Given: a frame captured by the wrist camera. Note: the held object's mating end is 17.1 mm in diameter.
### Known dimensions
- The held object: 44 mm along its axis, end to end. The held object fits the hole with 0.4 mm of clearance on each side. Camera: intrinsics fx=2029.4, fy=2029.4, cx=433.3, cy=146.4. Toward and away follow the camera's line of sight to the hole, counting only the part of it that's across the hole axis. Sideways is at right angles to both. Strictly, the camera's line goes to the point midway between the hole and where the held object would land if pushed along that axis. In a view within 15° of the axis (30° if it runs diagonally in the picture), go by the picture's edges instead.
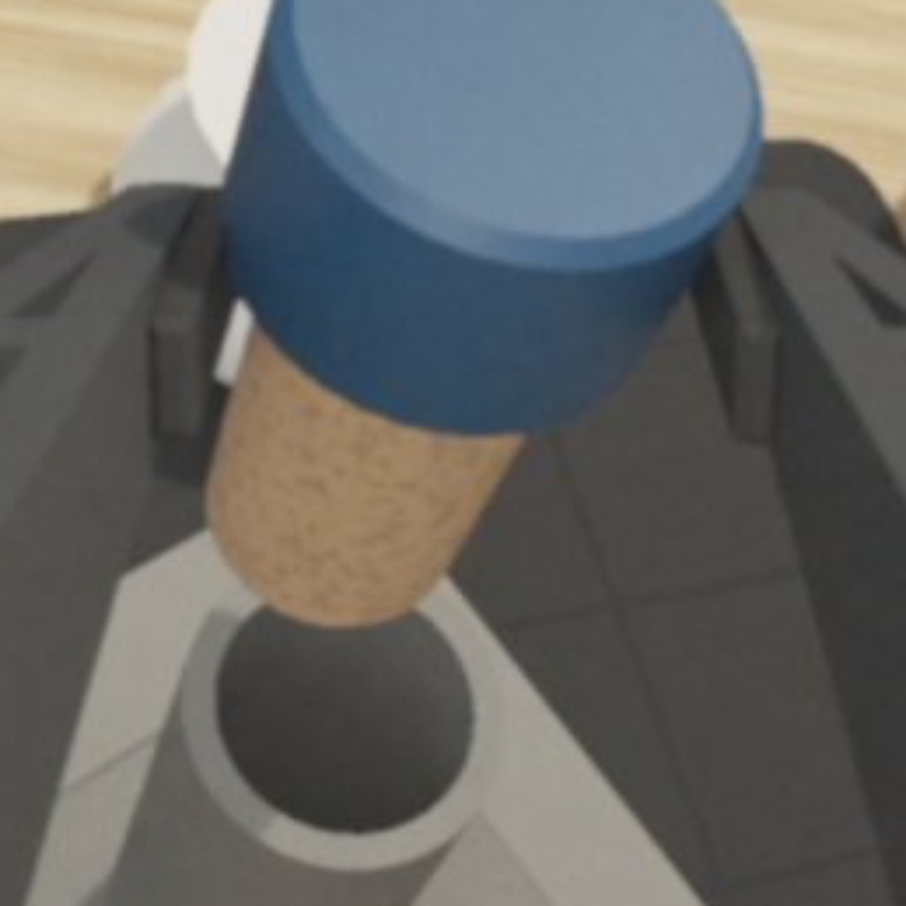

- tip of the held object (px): (333, 507)

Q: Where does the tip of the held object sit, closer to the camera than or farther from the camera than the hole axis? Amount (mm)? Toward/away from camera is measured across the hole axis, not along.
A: 4.1 mm farther

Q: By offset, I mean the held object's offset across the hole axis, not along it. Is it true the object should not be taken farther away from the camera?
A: Yes
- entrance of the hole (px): (346, 703)
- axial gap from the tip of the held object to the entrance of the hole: 15.2 mm
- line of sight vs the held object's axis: 31°
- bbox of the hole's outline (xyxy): [214, 582, 474, 834]
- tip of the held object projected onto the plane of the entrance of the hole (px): (288, 614)
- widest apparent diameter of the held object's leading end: 256 px
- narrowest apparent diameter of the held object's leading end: 222 px
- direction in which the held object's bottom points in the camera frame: [-0.24, 0.61, 0.75]

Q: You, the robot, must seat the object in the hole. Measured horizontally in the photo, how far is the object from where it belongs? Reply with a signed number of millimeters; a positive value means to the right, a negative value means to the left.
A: -6.0 mm

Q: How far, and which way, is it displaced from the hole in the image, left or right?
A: 6.0 mm left
